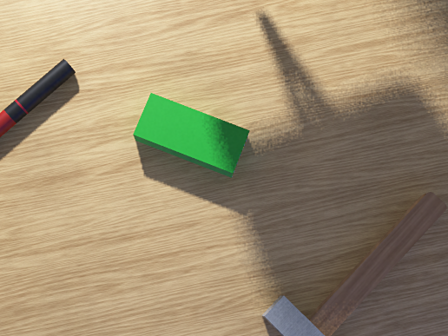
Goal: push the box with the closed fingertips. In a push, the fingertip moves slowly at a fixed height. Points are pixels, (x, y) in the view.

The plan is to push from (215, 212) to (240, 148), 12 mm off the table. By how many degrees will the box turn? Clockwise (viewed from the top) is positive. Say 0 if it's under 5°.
-32

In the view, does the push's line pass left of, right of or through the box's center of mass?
Right of it
